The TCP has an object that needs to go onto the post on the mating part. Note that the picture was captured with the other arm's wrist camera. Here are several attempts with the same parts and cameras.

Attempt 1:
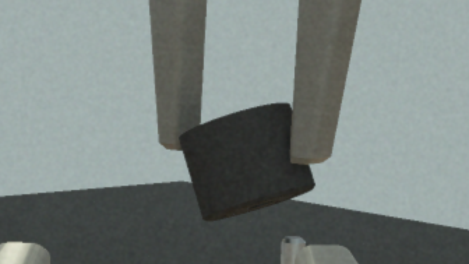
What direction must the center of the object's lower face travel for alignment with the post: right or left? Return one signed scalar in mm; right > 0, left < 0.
9
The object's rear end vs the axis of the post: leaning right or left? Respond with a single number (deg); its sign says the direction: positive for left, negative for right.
20.1
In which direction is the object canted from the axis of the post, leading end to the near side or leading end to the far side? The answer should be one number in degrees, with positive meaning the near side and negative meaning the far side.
12.1
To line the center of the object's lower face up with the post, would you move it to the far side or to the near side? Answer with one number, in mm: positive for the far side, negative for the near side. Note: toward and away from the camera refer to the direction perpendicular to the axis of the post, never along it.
-4
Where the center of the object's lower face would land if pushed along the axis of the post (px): (258, 232)
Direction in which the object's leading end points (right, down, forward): [0.28, 0.95, -0.13]

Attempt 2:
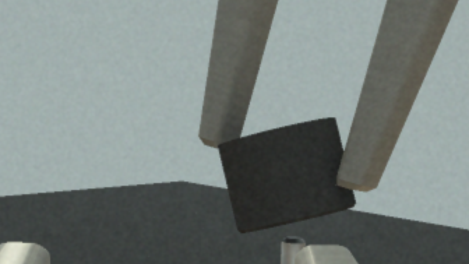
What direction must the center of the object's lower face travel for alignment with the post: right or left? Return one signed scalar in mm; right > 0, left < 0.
-1
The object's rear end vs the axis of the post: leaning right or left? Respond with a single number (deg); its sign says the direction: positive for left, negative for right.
16.6
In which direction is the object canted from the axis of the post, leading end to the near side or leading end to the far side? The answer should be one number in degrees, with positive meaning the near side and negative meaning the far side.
7.4
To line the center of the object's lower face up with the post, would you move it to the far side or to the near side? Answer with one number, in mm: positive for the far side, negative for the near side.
4
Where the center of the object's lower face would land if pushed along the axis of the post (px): (296, 240)
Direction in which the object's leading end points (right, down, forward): [0.23, 0.97, -0.05]

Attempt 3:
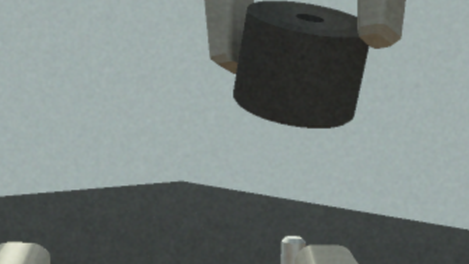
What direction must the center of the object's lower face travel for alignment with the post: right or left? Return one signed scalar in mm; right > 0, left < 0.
2
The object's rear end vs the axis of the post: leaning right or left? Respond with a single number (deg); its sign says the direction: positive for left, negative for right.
-7.4
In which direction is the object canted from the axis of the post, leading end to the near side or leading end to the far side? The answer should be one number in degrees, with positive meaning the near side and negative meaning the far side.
-15.4
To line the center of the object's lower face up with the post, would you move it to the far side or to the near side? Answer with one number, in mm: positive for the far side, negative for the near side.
4
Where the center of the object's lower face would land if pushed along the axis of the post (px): (285, 239)
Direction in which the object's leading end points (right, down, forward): [-0.14, 0.92, 0.37]

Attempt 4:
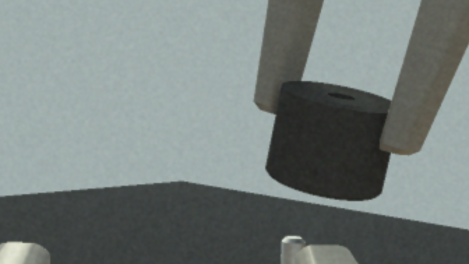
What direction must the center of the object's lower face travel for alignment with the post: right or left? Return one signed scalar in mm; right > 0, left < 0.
-6
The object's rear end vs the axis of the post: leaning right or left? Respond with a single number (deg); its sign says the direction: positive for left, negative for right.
-8.4
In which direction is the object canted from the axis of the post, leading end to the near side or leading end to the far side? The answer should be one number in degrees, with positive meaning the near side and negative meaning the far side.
-8.4
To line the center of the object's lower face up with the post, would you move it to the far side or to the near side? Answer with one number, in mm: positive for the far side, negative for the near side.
-5
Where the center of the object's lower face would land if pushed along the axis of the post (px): (319, 235)
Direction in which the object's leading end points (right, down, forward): [-0.17, 0.95, 0.26]

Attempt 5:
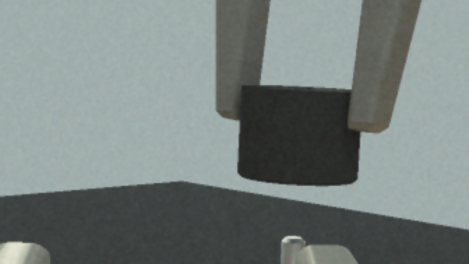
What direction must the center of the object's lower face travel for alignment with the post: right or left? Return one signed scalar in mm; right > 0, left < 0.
0
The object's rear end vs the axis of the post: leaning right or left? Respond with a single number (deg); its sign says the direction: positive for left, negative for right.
0.0
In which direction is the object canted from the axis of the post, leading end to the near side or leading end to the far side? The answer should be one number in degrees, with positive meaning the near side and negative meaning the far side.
0.0
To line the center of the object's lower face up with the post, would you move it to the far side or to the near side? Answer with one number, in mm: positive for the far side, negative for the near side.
0
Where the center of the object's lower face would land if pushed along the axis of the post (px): (293, 237)
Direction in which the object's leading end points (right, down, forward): [-0.04, 0.99, 0.11]

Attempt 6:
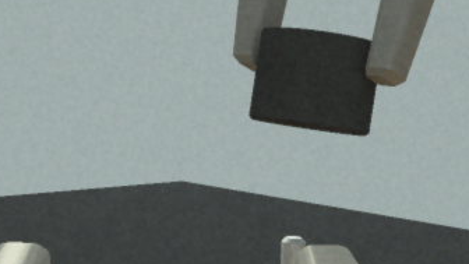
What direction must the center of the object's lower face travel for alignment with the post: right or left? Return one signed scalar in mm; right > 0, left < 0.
-2
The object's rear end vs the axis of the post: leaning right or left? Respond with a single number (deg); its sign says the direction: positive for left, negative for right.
-5.5
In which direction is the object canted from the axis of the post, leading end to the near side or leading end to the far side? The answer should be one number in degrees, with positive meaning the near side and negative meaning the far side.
5.6
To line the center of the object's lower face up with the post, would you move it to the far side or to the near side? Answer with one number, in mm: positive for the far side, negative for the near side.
0
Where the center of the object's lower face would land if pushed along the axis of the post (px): (302, 238)
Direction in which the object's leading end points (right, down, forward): [-0.15, 0.99, 0.02]

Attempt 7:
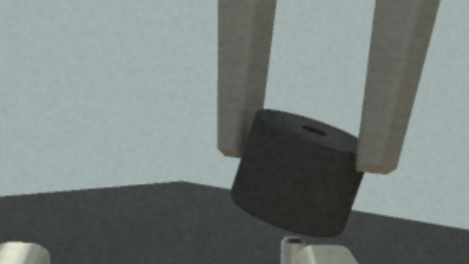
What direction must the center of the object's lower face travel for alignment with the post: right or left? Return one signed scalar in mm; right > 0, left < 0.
2
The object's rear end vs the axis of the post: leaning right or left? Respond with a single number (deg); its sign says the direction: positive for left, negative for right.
-15.3
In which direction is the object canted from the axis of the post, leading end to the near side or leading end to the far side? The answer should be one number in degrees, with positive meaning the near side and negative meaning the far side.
-7.0
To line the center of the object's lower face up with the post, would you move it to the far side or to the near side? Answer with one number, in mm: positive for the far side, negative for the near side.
-1
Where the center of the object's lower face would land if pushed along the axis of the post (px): (284, 236)
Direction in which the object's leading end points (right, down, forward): [-0.29, 0.92, 0.24]
